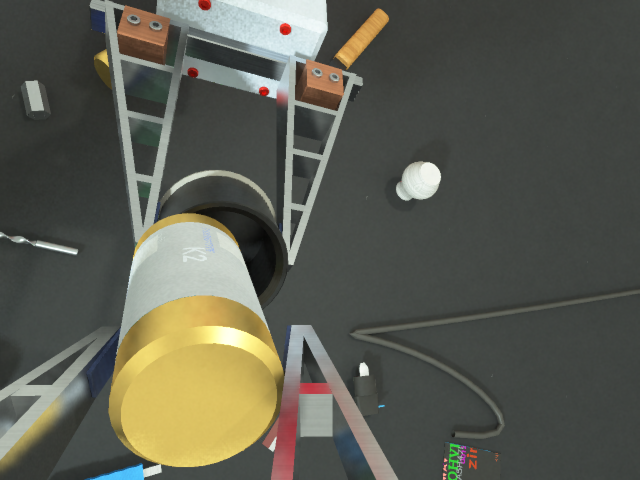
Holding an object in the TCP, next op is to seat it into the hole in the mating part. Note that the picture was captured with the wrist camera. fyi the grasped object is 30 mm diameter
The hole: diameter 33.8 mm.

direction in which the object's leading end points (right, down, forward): [-0.29, -0.36, 0.89]
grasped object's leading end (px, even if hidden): [188, 259]

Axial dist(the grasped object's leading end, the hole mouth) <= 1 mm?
yes
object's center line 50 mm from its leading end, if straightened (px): [185, 362]
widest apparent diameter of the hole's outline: 114 px
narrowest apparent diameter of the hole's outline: 101 px
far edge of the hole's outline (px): [223, 315]
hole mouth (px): [221, 266]

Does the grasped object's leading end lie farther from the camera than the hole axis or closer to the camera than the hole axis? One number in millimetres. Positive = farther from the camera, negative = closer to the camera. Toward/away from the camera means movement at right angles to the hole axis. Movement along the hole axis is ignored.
-3

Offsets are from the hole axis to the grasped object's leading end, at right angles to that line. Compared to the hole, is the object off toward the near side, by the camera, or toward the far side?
Toward the near side, 3 mm.
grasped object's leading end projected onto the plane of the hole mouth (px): [188, 258]
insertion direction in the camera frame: [-0.24, -0.36, 0.90]

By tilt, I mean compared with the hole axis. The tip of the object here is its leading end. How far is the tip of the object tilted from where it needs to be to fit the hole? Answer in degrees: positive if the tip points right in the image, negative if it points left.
-3°

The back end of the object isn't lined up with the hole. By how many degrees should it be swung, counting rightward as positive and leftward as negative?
-3°
